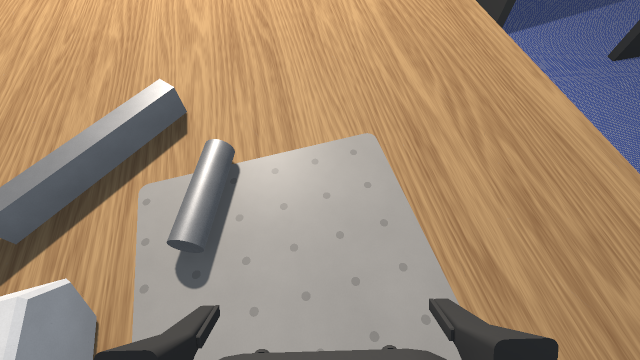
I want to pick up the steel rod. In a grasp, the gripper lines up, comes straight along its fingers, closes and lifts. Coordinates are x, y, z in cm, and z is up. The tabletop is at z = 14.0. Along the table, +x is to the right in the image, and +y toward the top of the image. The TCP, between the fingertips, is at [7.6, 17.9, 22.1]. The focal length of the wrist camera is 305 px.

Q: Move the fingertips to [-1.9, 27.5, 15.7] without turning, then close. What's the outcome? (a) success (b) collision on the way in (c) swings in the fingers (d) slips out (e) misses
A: a

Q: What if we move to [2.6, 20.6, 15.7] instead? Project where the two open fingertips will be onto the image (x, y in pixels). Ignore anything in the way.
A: [180, 284] and [317, 280]

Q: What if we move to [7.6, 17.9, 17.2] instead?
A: [245, 324] and [404, 320]

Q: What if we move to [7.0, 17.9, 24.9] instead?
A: [179, 296] and [432, 288]

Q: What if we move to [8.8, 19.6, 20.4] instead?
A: [258, 281] and [436, 276]
